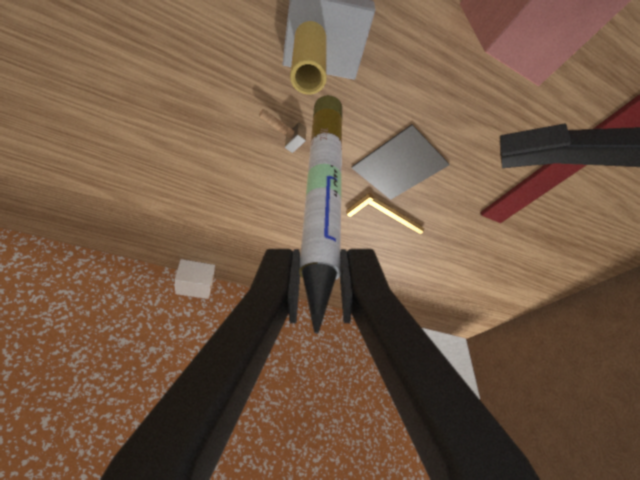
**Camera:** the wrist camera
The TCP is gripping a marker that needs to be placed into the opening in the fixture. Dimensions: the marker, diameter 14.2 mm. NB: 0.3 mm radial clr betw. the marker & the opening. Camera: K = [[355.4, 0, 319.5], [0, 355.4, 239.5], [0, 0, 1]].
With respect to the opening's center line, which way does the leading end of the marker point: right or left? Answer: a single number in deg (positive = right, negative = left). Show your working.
Leading end at (328, 107)
50 mm back along its center line: (324, 178)
If it were straight, that would be at (328, 178)
The difference has a component of 4.0 px left
At about 2.41 px/mm, that's 4.0 / 2.41 = 1.7 mm
Its back end leans asin(1.7 / 50) = 2° that way, so its leading end points right
Final answer: 2

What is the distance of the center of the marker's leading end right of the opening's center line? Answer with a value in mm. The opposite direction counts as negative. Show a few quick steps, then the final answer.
Leading end at (328, 107), opening at (308, 78)
Gap along the axis ≈ 29.0 mm
Pushed straight in, it lands at (328, 75)
Its miss has a component of 19.7 px right
Scale that way ≈ 1.83 px/mm
Offset = 19.7 / 1.83 = 10.8 mm
Final answer: 10.8

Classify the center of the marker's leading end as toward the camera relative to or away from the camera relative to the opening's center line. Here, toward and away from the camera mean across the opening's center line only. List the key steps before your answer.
Leading end at (328, 107), opening at (308, 78)
Gap along the axis ≈ 29.0 mm
Pushed straight in, it lands at (328, 75)
Its miss has a component of 3.2 px toward the camera
Scale that way ≈ 1.76 px/mm
Offset = 3.2 / 1.76 = 1.8 mm
Final answer: toward
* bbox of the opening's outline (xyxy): [294, 65, 321, 90]
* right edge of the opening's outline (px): (321, 78)
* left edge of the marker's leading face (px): (316, 106)
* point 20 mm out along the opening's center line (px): (307, 99)
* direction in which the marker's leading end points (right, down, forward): [0.04, -0.81, 0.59]
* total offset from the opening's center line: 10.9 mm
